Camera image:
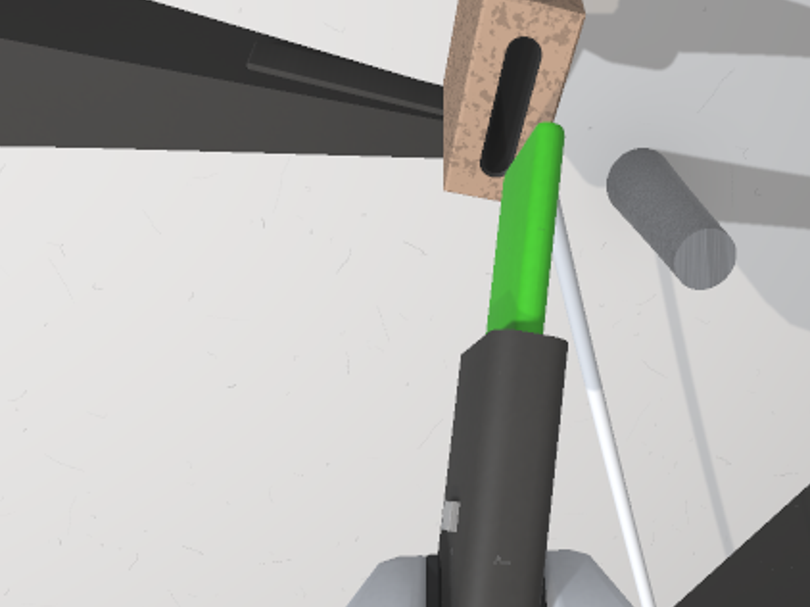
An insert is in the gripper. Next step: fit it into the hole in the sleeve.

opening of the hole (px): (509, 112)
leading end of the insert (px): (532, 153)
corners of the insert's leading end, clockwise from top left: (540, 120), (567, 127), (526, 181), (503, 176)
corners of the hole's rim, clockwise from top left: (512, 38), (541, 45), (506, 176), (480, 170)
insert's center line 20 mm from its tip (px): (513, 327)
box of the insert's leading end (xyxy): [503, 120, 567, 181]
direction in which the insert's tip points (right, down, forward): [0.11, -0.99, 0.08]
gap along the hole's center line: 8.1 mm
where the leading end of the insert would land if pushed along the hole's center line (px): (527, 115)
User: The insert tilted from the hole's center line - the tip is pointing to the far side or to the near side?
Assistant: near side
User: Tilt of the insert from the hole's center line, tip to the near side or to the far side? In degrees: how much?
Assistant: 33° to the near side
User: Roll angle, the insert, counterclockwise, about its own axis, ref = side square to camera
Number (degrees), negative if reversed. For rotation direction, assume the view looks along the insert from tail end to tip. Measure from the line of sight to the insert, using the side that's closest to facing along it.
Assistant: -13
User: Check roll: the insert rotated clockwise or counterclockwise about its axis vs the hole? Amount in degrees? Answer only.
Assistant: 2° clockwise
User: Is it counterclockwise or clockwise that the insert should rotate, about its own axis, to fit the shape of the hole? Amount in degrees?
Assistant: 2° counterclockwise
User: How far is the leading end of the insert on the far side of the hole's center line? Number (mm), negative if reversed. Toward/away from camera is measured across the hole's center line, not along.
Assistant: +0.7
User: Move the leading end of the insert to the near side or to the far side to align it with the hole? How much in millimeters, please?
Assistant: 0.7 mm to the near side
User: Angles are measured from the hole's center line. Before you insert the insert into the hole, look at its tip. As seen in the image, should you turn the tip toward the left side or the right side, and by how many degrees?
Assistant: The left side, 12 degrees
